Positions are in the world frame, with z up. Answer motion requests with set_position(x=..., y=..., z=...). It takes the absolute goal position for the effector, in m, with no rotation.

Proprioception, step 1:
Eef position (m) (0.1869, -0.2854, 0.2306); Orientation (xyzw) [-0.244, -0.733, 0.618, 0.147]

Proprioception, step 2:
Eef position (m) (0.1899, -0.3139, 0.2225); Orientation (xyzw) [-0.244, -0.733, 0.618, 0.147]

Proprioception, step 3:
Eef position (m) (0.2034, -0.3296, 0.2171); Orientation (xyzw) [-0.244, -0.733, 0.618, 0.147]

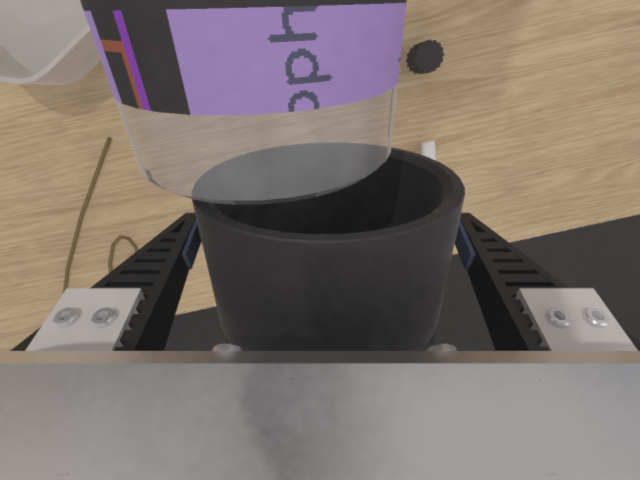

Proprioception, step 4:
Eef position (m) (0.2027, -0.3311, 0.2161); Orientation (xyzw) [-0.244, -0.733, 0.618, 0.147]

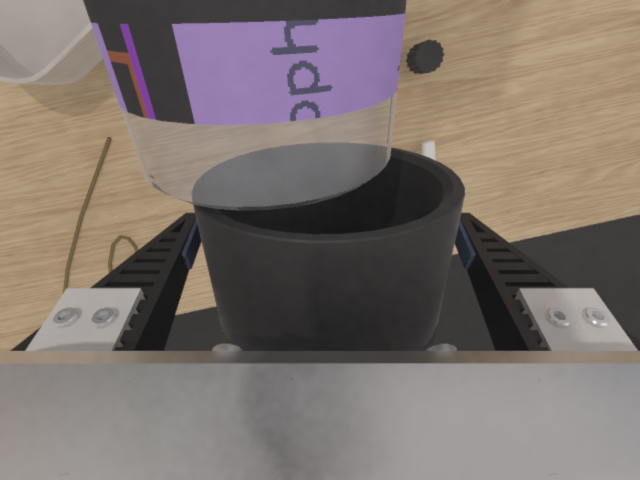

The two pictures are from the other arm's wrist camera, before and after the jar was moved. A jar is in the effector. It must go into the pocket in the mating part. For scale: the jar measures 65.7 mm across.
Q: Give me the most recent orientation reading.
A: [-0.244, -0.733, 0.618, 0.147]

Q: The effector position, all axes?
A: (0.2027, -0.3311, 0.2161)
